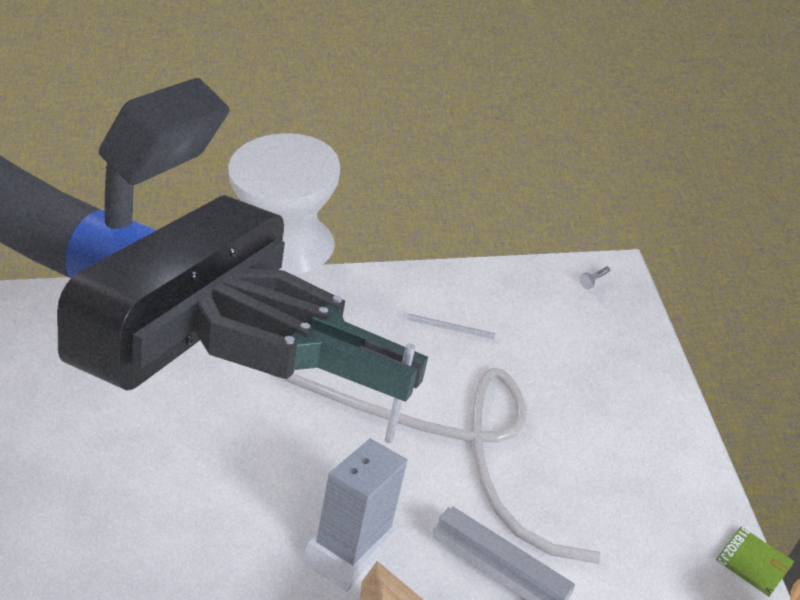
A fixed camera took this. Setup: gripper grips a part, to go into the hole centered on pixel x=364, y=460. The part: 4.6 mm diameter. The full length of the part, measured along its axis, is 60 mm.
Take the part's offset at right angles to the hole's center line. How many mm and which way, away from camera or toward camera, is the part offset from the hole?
3.7 mm toward the camera.
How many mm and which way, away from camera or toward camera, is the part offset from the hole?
3.7 mm toward the camera.
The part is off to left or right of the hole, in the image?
Right
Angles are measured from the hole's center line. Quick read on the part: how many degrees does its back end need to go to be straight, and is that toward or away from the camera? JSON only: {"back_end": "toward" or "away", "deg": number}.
{"back_end": "away", "deg": 2}
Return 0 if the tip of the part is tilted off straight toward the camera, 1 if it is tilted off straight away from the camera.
1
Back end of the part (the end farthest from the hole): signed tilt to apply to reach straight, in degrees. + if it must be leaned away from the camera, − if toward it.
2°
